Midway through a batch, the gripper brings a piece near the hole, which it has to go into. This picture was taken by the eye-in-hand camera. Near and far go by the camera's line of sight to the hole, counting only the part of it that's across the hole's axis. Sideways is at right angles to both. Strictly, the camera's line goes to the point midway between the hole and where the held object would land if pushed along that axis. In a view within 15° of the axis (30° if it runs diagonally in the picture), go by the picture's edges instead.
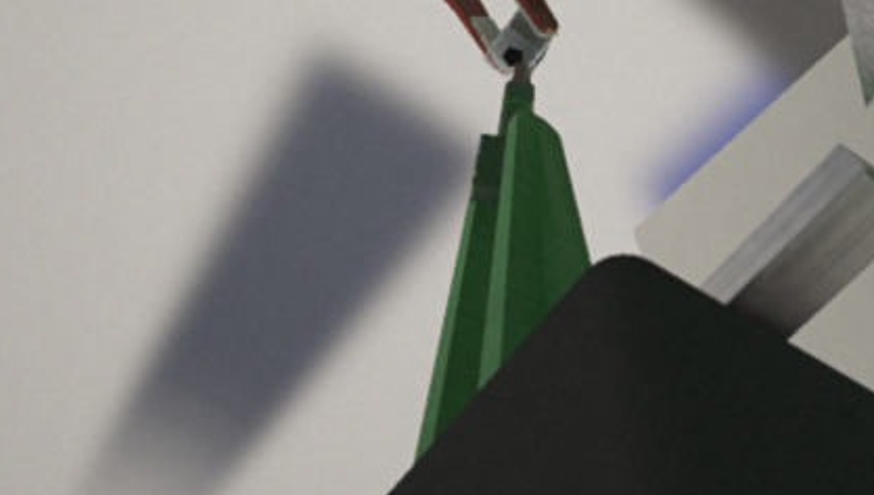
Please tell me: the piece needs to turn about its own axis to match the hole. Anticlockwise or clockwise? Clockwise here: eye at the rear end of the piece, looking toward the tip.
Clockwise
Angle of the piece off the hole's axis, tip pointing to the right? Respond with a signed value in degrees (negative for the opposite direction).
-9
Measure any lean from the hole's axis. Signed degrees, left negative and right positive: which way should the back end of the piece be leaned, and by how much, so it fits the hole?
-9°
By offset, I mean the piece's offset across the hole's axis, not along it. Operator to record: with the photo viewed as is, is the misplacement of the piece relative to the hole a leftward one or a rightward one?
Rightward
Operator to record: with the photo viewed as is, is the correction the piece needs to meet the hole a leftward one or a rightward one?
Leftward
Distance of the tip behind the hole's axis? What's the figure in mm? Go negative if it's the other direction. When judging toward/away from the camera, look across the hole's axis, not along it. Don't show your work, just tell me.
0.8
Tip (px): (522, 67)
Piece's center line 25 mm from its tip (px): (518, 102)
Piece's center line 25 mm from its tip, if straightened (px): (507, 96)
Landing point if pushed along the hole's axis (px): (523, 65)
